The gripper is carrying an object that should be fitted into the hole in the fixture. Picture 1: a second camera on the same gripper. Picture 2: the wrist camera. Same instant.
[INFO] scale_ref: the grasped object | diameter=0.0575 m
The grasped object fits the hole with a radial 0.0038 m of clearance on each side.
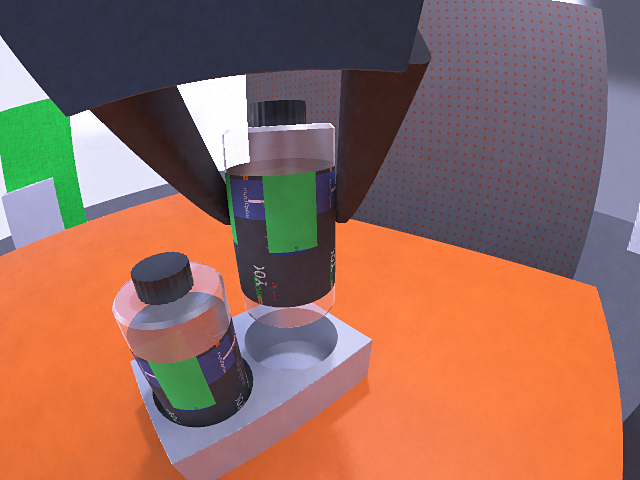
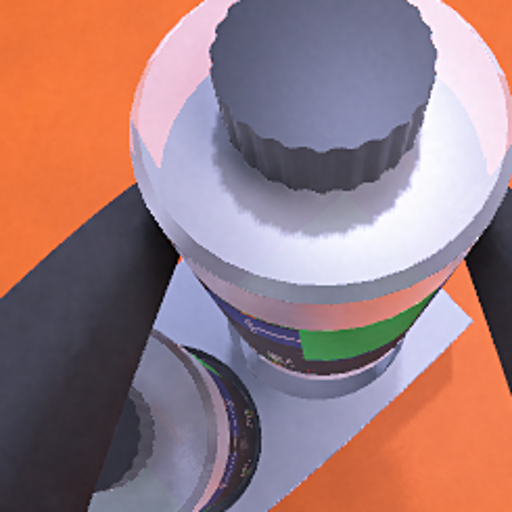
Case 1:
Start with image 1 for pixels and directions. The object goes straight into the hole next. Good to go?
Yes. It's lined up and straight, so slide it straight in.
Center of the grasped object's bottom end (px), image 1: (289, 300)
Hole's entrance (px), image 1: (290, 335)
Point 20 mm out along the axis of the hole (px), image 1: (288, 313)
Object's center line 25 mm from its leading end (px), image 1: (286, 265)
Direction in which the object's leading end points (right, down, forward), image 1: [0.02, 0.92, 0.40]
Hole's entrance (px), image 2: (318, 307)
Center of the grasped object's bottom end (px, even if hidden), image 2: (322, 286)
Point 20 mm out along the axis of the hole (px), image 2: (317, 294)
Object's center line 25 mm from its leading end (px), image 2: (322, 262)
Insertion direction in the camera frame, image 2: [0.00, 0.38, 0.93]
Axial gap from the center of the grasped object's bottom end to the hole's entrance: 31.0 mm
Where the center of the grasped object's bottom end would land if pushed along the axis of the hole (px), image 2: (322, 308)
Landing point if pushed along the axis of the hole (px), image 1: (292, 335)
